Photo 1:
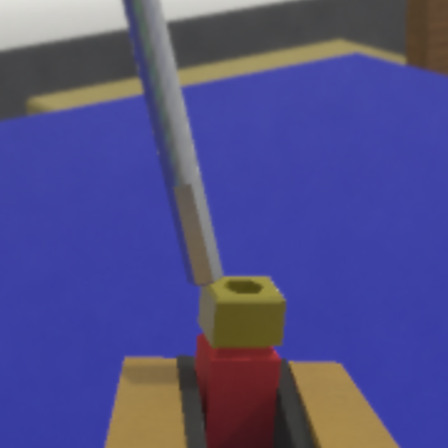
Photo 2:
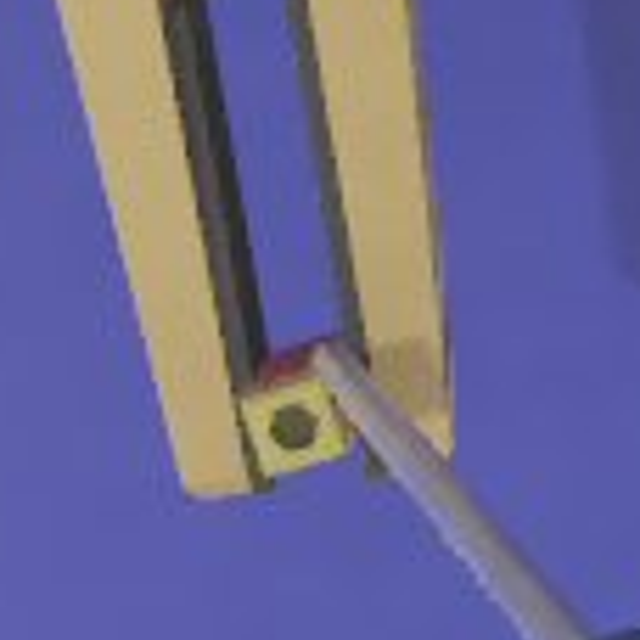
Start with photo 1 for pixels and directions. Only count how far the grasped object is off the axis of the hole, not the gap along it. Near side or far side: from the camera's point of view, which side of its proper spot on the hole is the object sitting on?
Near side
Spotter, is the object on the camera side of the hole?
Yes
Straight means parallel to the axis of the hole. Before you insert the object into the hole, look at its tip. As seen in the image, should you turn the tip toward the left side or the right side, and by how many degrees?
The left side, 17 degrees
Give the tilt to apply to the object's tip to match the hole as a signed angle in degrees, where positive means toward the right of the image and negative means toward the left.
-17°
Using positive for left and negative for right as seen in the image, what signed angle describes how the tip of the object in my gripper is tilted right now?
-17°
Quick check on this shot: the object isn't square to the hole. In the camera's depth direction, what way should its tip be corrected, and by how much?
Away from the camera, 5°
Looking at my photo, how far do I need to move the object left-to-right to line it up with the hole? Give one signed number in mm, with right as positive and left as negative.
+4 mm
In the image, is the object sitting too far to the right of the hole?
No
